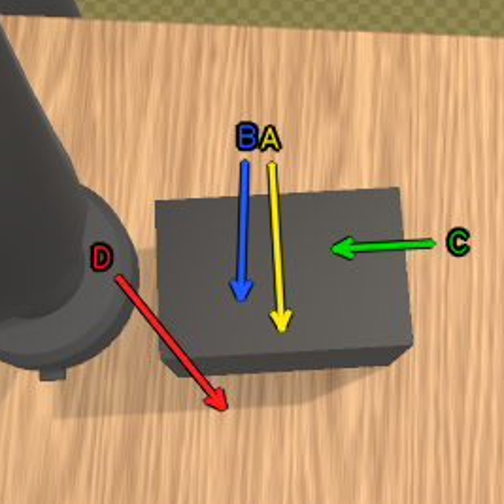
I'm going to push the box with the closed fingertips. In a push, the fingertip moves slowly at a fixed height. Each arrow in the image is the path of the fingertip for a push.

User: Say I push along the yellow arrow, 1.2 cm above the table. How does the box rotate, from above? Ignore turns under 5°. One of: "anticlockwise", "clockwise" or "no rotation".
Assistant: no rotation
